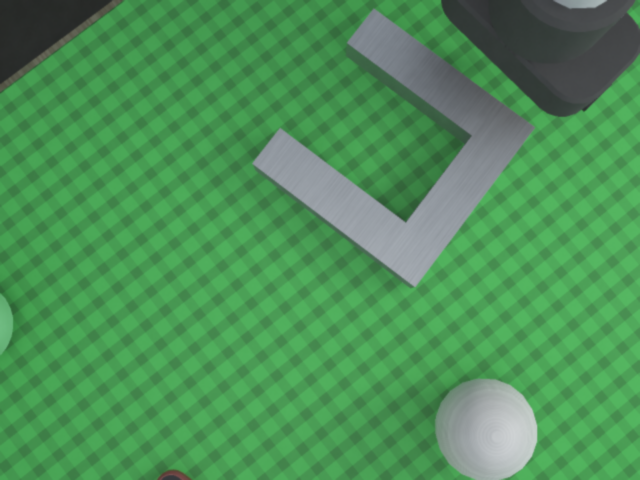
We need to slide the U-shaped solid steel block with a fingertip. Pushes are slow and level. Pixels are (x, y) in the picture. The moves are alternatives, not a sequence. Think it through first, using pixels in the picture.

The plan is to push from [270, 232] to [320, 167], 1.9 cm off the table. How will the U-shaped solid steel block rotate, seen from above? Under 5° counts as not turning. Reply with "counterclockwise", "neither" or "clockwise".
Center of mass: [405, 159]
Looking along the push, its line passes 3.8 cm left of the center of mass.
Pushing on the left turns it clockwise.
Answer: clockwise

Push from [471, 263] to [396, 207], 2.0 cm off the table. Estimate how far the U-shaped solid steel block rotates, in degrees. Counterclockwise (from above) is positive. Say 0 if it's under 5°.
Center of mass: [405, 159]
Looking along the push, its line passes 2.9 cm left of the center of mass.
Pushing on the left turns it clockwise.
Answer: -17
